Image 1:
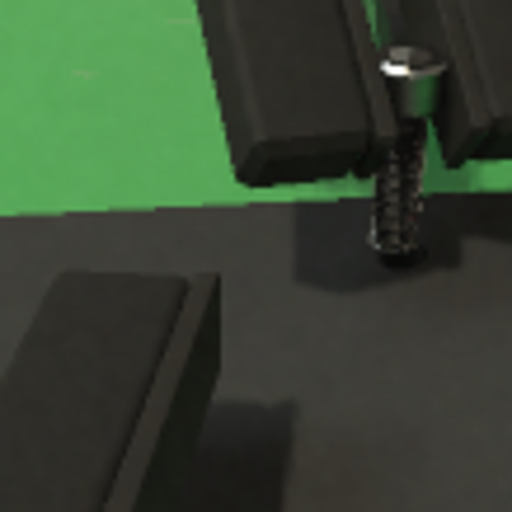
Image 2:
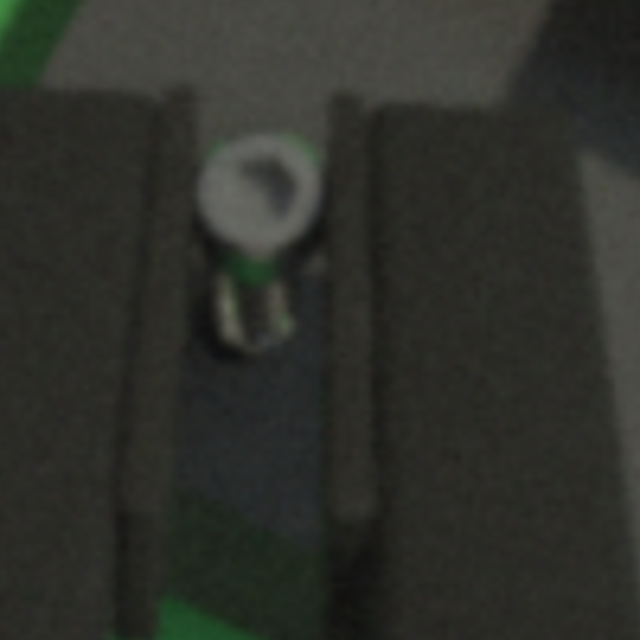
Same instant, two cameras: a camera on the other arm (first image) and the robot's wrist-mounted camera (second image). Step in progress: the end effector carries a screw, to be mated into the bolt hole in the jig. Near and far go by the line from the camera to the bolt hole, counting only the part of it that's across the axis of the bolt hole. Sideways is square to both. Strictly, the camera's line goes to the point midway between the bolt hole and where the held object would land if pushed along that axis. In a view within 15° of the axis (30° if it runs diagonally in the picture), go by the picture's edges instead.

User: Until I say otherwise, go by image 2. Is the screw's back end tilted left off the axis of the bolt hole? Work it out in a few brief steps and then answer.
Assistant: Tip at (254, 312)
20 mm back along its center line: (259, 197)
If it were straight, that would be at (318, 194)
The difference has a component of 50.2 px left
At about 17.88 px/mm, that's 50.2 / 17.88 = 2.8 mm
Its back end leans asin(2.8 / 20) = 8° that way, so its tip points right
Answer: yes
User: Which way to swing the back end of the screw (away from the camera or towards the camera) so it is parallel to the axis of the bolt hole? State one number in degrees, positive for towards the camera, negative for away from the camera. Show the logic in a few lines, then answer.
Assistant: Tip at (254, 312)
20 mm back along its center line: (259, 197)
If it were straight, that would be at (318, 194)
The difference has a component of 27.7 px towards the camera
At about 16.26 px/mm, that's 27.7 / 16.26 = 1.7 mm
Its back end leans asin(1.7 / 20) = 5° that way, so its tip points away from the camera
Answer: -5
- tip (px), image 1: (392, 242)
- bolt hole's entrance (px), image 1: (402, 255)
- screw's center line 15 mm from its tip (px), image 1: (405, 111)
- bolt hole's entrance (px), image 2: (232, 324)
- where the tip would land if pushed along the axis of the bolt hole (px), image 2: (249, 323)
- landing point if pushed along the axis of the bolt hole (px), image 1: (393, 258)
